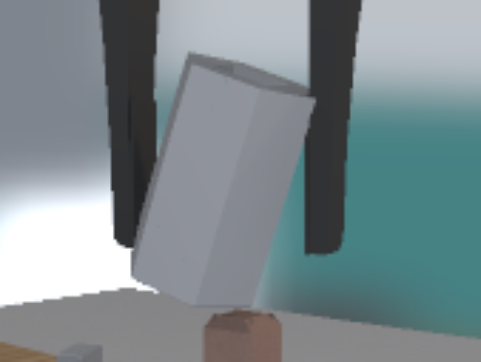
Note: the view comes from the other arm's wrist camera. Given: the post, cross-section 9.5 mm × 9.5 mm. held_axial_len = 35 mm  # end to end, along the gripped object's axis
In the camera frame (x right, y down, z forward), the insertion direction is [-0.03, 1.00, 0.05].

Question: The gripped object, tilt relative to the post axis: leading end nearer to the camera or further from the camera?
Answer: further

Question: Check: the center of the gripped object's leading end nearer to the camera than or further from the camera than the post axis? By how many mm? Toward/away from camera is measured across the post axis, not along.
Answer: Unclear from this view: probably between 5.0 mm nearer and 6.0 mm further. I'd look again from closer, or from another side.

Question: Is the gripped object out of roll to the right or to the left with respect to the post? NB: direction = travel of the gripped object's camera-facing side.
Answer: right

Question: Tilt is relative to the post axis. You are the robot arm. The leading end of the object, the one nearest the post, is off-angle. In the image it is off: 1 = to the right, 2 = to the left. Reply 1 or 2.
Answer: 2

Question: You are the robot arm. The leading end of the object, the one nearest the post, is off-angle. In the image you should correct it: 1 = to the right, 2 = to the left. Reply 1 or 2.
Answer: 1

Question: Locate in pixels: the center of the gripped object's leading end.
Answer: (189, 280)

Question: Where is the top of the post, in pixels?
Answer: (243, 313)

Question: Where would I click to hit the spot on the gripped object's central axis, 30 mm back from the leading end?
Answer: (241, 105)

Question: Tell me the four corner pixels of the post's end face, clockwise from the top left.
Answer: (209, 314), (236, 307), (276, 313), (250, 320)

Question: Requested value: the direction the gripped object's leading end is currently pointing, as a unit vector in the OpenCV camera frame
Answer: [-0.32, 0.93, 0.19]

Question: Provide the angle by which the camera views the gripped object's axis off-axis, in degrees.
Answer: 70°

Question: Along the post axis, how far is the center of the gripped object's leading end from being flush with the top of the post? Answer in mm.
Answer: 4.7 mm

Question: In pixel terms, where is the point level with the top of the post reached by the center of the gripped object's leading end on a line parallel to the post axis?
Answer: (189, 309)

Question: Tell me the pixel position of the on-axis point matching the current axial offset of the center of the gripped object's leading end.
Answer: (243, 284)
